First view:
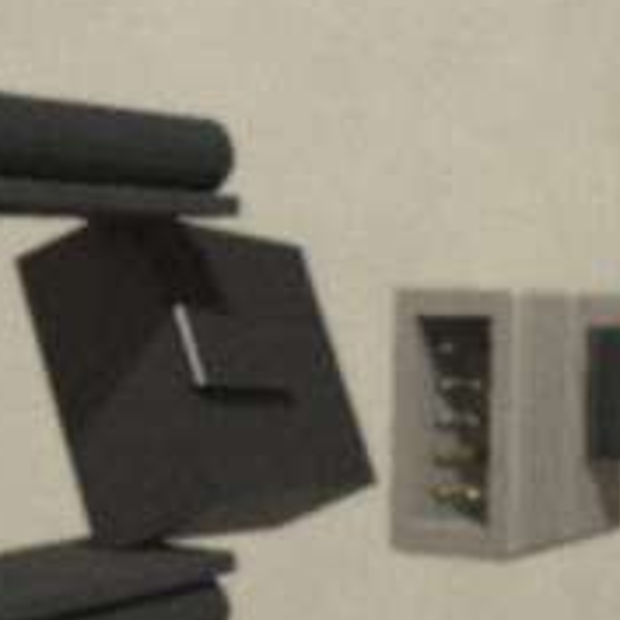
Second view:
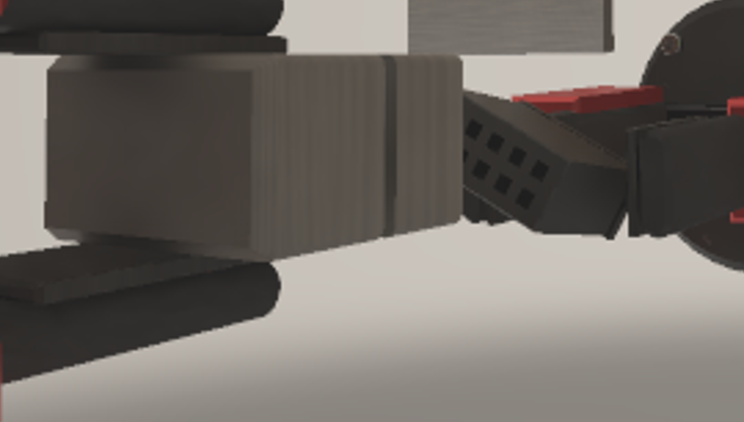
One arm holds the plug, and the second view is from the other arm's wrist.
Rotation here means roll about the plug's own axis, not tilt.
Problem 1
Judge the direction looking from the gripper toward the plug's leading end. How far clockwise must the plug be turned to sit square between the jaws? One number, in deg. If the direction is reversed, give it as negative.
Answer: 24
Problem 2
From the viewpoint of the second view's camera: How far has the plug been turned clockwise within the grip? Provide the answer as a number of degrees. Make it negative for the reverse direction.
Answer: 24
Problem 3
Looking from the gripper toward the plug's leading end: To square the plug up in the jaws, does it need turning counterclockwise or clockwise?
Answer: clockwise
